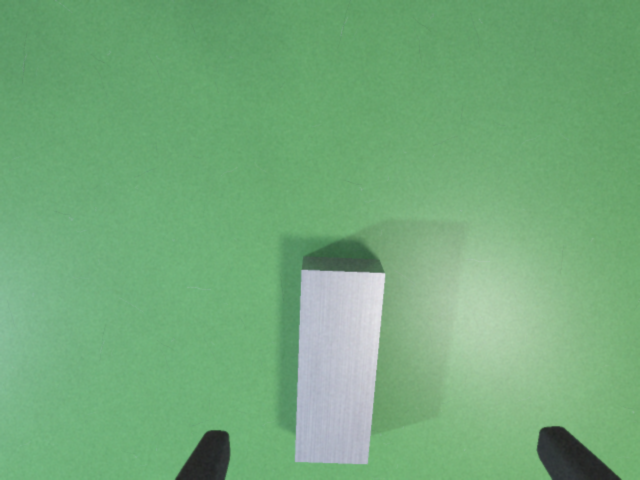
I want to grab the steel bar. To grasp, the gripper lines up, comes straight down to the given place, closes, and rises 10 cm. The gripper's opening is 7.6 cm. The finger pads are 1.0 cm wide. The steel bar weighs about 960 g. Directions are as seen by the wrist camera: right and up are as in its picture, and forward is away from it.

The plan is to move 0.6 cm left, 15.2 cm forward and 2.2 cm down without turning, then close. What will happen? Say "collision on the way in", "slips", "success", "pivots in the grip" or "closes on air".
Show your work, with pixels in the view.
Open fingertips: (271, 363) and (400, 362)
Their height above the table: 1.3 cm
Way in: clear.
The fingers overlap it by 1.0 cm from their tips.
Width at the pads: 4.4 cm
Once gripped, the pads press on it head-on.
Weight: about 960 g
Center of mass: (336, 363), 0.1 cm horizontally from the middle of where it's gripped
The pads can hold that.
Answer: success

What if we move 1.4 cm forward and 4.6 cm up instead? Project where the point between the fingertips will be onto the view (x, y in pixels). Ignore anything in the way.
(376, 255)

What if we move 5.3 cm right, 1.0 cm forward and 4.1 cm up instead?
(575, 272)

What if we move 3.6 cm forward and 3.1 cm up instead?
(368, 298)

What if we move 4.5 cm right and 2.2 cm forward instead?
(525, 409)

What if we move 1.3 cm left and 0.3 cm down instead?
(330, 452)

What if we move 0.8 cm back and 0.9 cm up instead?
(388, 420)

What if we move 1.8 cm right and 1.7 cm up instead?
(457, 375)
